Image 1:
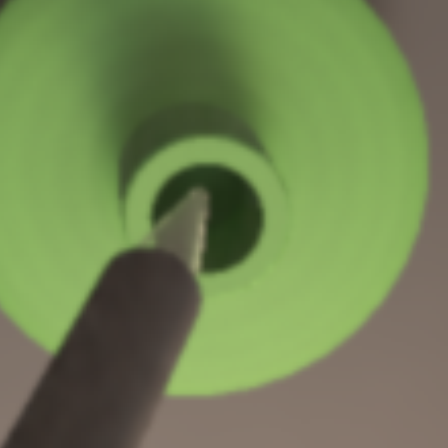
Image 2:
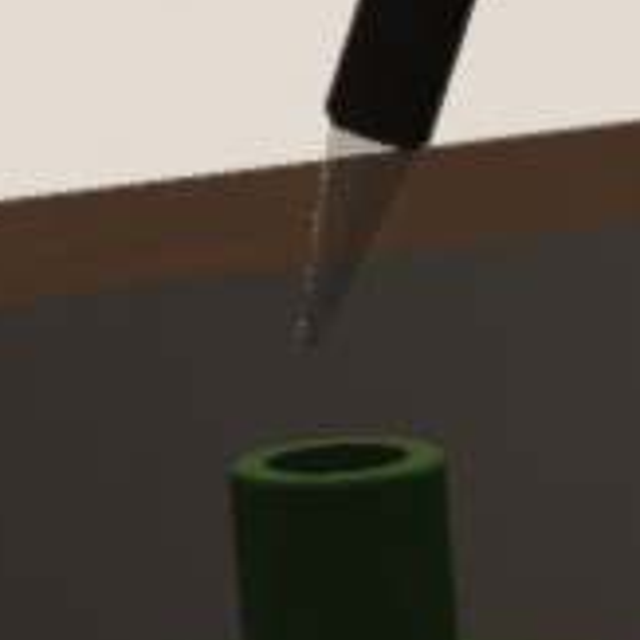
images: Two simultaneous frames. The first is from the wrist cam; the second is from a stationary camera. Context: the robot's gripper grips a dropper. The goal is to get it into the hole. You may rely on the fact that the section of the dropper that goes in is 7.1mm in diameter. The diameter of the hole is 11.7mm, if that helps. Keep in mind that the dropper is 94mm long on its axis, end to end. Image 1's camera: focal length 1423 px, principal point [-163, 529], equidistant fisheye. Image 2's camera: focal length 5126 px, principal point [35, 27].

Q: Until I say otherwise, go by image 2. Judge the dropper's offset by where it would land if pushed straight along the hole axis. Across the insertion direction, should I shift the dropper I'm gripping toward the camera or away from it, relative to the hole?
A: I should shift it away from the camera.

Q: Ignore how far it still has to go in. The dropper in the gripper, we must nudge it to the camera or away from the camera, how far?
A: Away from the camera, 5.1 mm.

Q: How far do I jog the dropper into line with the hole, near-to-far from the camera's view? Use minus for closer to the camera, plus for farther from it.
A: +5.1 mm

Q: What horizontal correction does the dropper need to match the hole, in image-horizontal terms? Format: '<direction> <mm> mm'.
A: right 1.6 mm

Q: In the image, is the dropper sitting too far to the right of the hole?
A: No

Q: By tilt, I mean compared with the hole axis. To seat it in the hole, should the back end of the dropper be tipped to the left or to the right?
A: left
